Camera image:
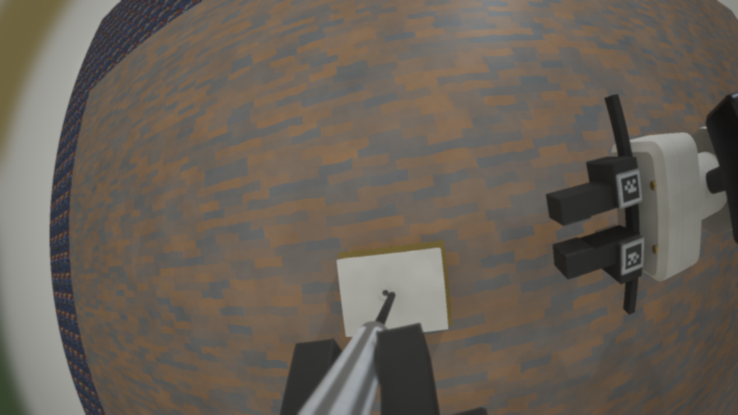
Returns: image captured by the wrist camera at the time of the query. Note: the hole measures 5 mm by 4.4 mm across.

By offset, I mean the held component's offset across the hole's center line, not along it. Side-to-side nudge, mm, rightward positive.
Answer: -4.5 mm
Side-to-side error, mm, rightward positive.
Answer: 4.5 mm
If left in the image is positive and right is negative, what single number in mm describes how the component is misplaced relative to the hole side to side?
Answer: -4.5 mm
